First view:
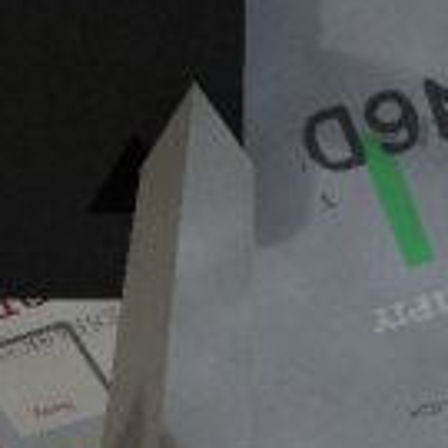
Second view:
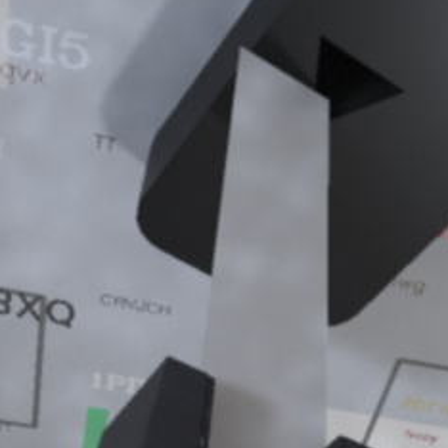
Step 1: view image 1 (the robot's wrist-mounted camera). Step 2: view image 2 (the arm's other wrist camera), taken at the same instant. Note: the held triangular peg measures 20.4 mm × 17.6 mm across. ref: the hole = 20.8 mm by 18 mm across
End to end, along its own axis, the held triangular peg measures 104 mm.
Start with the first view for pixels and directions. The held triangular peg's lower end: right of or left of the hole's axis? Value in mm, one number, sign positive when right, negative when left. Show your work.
Leading end at [196, 138], hole at [138, 186]
Gap along the axis ≈ 0.2 mm
Pushed straight in, it lands at [197, 138]
Its miss has a component of 52.7 px right
Scale that way ≈ 5.53 px/mm
Offset = 52.7 / 5.53 = 9.5 mm
So: +9.5
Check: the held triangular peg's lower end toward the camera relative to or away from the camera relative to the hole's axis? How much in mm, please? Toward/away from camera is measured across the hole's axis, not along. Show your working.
The first view: leading end at [196, 138], hole at [138, 186]
The second view: leading end at [269, 95], hole at [345, 86]
Let g be the gap along the axis, d the offset away from the first view's camera, and s the offset to the right in the first view
s ≈ 9.5 mm
In the first view it looks -10.0 mm out along the axis: 0.57 g + 0.82 d - 0.03 s = -10.0
In the second view it looks 1.5 mm out along the axis: 0.51 g - 0.6 d - 0.61 s = 1.5
Solving: g = 0.2 mm, d = -12.0 mm
So: Toward, 12.0 mm
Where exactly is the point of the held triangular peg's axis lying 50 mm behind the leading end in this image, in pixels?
[180, 320]
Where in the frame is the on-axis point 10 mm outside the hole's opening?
[133, 218]
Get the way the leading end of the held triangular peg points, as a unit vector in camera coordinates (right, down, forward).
[0.00, -0.71, 0.70]
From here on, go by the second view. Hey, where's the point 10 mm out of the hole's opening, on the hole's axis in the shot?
[346, 114]
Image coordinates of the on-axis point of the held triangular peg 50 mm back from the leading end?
[255, 260]
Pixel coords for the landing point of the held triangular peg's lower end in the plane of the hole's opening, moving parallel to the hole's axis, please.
[269, 95]
